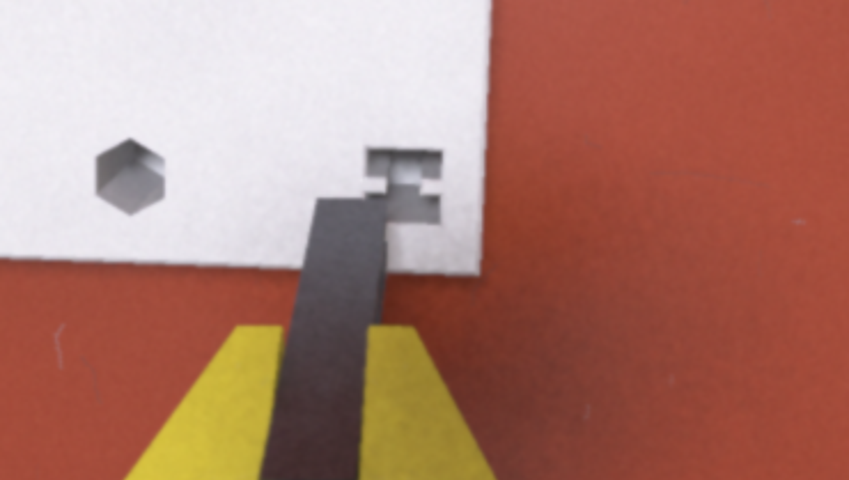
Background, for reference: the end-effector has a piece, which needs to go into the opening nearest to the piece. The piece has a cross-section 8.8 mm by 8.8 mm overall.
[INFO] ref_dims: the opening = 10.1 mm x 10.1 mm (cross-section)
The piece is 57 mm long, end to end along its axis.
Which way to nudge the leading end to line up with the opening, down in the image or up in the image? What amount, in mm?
up, 3.4 mm

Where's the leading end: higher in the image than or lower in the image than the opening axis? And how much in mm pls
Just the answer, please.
lower, 3.4 mm

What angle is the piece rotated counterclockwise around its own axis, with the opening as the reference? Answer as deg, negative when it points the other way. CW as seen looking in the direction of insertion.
+2

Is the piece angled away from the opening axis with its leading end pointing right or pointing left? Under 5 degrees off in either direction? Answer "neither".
neither

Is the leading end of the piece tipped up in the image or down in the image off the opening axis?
up

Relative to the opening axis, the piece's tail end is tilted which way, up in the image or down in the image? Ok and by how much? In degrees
down, 14 degrees

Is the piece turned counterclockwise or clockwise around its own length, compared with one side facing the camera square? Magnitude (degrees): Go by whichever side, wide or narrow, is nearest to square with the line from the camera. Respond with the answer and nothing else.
counterclockwise, 9 degrees
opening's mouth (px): (403, 187)
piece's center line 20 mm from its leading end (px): (339, 311)
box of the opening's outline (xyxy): [364, 148, 442, 225]
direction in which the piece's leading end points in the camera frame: [0.02, -0.40, 0.92]
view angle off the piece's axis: 28 degrees

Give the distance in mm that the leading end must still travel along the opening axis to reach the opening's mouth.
Can't tell exactly when looking along the axis: about 1 to 21 mm. A side view would help.
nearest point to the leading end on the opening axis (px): (400, 202)
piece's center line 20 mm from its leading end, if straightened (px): (341, 273)
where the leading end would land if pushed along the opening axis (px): (356, 212)
